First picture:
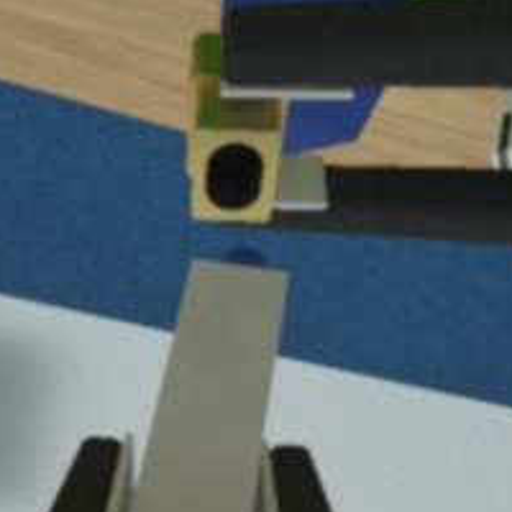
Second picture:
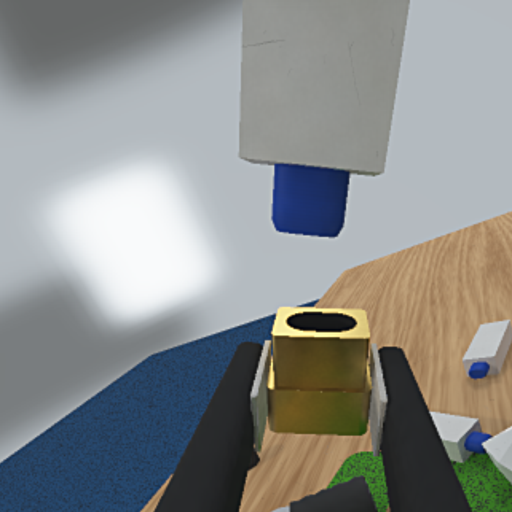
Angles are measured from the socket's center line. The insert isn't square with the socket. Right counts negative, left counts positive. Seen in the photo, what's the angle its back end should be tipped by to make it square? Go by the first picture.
-7°
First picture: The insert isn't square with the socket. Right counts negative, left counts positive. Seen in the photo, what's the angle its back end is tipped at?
7°
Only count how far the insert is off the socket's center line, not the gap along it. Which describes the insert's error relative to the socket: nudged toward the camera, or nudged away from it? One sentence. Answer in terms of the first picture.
It's nudged away from the camera.
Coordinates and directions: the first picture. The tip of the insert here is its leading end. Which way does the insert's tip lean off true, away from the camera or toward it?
Away
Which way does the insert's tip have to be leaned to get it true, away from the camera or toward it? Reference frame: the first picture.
Toward
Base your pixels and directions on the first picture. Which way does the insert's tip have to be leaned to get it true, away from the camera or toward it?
Toward
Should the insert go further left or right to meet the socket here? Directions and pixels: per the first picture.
left
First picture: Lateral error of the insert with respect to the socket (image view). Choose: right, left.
Right
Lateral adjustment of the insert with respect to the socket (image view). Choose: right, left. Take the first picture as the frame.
Left
